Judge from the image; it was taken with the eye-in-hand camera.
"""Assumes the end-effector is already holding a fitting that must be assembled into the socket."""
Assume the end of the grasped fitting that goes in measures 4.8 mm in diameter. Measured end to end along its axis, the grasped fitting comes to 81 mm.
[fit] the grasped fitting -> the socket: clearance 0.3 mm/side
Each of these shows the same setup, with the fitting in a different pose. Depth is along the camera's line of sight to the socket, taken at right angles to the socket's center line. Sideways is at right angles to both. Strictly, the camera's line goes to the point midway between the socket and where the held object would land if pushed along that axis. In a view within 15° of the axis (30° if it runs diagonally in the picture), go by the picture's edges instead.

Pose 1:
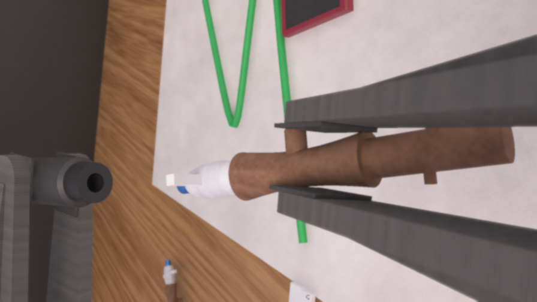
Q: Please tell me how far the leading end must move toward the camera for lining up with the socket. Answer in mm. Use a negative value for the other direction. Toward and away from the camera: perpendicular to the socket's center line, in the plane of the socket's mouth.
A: 10
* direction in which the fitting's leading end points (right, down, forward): [-0.79, 0.14, 0.60]

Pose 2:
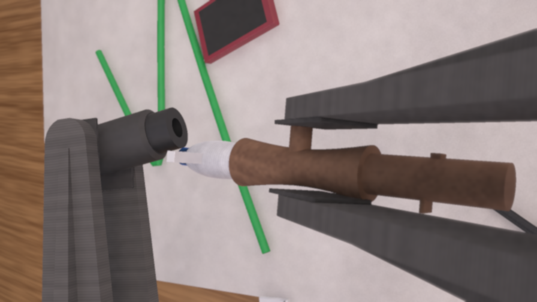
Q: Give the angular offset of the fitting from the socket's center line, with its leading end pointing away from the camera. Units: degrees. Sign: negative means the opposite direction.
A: 22
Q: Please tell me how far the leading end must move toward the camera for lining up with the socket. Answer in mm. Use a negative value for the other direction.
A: -4
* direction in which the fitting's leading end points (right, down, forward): [-0.79, -0.06, 0.61]

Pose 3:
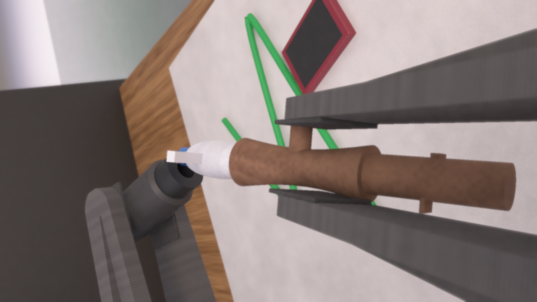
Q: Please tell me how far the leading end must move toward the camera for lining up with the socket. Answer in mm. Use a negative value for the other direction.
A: -1
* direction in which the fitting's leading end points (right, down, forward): [-0.79, -0.06, 0.61]

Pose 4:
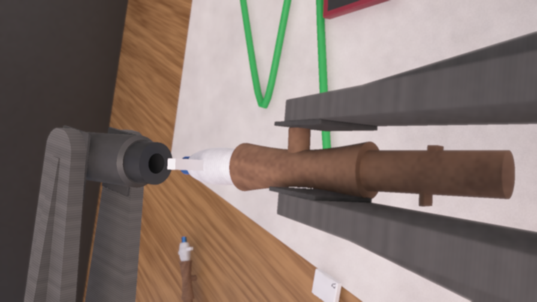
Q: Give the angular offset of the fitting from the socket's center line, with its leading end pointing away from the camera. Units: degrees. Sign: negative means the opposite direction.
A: 2
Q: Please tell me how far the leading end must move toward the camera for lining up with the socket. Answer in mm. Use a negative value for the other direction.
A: 5
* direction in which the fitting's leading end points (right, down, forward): [-0.77, 0.00, 0.63]

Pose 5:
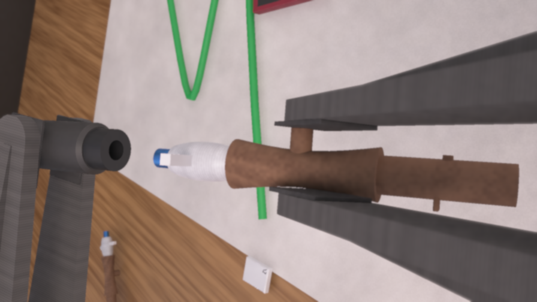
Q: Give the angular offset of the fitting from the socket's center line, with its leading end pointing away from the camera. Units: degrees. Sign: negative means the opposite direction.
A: -6
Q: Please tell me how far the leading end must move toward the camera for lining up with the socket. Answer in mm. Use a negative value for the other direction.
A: -3
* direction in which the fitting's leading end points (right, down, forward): [-0.93, -0.06, 0.37]

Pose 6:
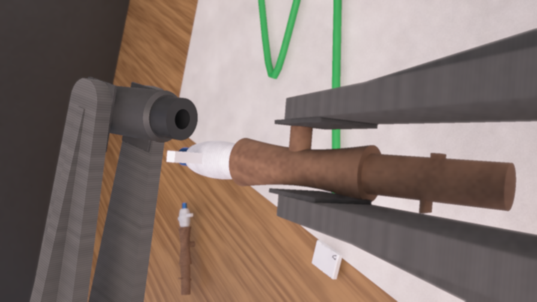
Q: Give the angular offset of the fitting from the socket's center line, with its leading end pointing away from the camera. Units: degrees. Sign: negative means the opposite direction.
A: 1
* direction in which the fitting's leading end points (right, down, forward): [-0.79, -0.06, 0.61]

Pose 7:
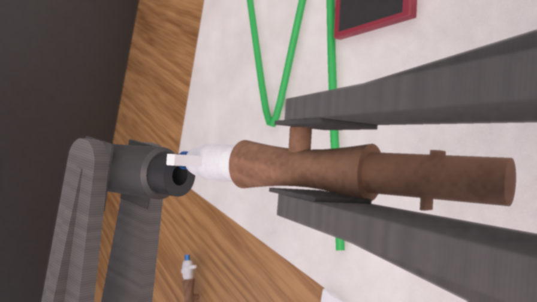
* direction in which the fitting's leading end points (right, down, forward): [-0.79, -0.04, 0.61]

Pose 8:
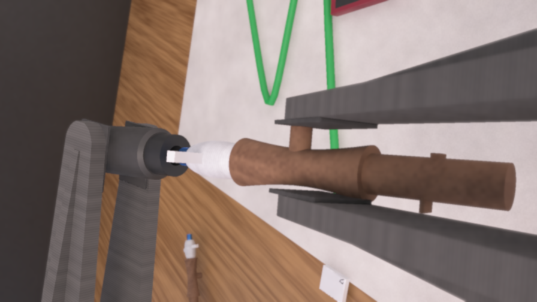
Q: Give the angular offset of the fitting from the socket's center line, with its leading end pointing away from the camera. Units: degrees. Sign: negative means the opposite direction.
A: 0
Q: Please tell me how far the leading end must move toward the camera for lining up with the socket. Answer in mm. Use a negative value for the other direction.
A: 0
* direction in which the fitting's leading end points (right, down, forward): [-0.79, -0.06, 0.61]
